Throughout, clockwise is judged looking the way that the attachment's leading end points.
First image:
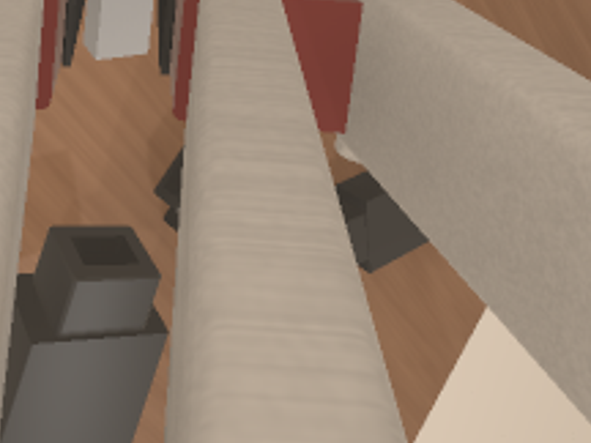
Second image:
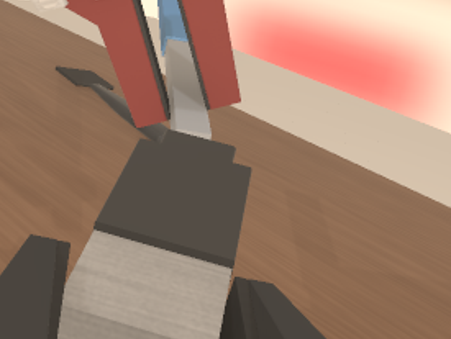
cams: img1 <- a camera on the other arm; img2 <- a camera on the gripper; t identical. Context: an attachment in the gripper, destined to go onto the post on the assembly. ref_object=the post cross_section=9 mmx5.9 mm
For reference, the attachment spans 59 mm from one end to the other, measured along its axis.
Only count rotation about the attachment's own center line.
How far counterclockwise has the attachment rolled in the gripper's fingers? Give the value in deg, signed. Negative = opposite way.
4.6
